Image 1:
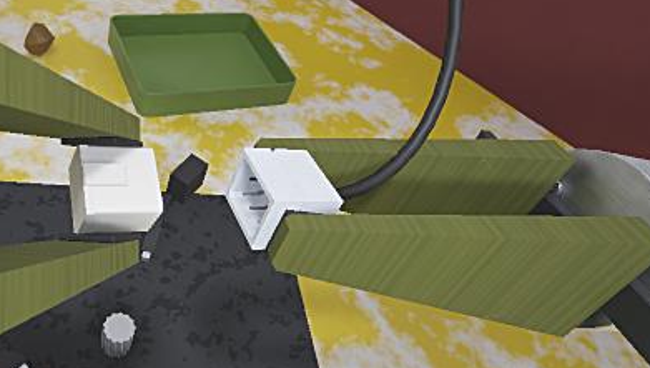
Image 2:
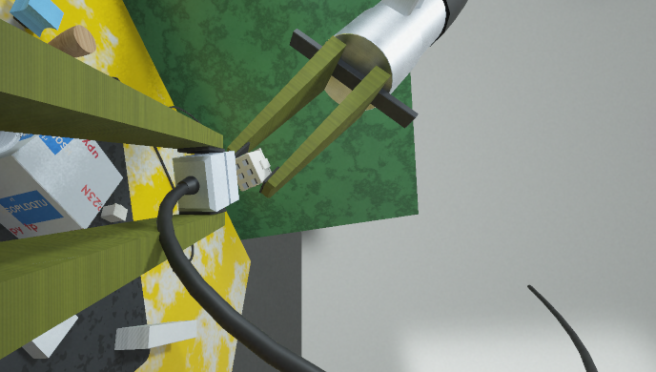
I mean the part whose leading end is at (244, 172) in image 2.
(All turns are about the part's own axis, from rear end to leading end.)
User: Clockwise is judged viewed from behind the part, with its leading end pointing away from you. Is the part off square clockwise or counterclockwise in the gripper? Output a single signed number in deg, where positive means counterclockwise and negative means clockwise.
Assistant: 27
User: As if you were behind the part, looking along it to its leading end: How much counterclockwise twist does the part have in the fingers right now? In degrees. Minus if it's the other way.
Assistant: 27
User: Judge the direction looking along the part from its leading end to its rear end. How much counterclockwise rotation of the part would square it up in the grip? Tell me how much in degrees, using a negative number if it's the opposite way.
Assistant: 27
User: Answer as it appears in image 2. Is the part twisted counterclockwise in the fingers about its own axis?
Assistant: No
